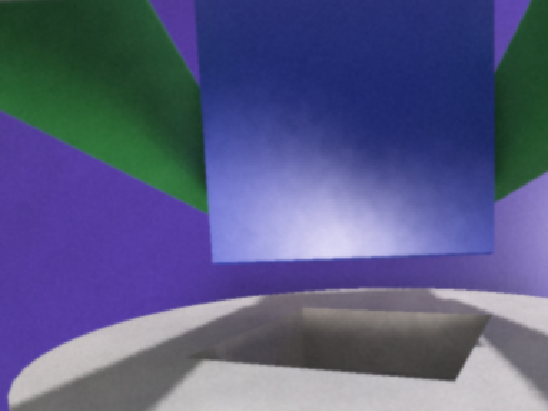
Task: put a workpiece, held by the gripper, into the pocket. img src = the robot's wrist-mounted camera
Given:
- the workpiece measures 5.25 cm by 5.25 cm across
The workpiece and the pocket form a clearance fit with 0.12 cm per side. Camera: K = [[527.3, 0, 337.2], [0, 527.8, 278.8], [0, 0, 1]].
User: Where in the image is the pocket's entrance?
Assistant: (356, 334)

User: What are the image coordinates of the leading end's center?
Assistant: (352, 249)

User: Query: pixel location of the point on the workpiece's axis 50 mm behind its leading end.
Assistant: (343, 25)

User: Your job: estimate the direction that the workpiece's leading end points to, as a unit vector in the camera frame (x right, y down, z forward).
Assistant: [0.04, 0.99, 0.13]

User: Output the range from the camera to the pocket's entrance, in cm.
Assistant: 12.3 cm

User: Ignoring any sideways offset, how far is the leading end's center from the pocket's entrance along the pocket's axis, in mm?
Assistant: 19.4 mm

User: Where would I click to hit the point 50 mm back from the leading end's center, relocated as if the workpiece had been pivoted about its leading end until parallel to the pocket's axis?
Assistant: (343, 25)

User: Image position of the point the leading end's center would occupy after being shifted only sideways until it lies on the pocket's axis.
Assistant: (353, 250)

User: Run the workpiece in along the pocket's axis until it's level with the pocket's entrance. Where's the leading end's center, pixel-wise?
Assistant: (354, 329)

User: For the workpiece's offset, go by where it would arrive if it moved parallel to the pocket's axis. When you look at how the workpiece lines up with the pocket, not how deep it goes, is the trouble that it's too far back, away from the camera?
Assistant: Yes

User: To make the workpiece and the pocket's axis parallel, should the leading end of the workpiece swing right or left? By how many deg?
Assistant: 0°

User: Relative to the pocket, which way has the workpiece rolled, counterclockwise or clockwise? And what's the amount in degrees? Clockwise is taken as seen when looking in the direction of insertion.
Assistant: Counterclockwise, 21°

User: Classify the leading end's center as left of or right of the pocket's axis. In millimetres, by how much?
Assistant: Left, 0.3 mm

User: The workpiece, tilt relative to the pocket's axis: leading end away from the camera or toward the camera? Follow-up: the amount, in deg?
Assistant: 0°

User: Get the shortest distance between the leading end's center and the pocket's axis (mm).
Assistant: 4.6 mm

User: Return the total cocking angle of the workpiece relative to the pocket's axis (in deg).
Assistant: 0°
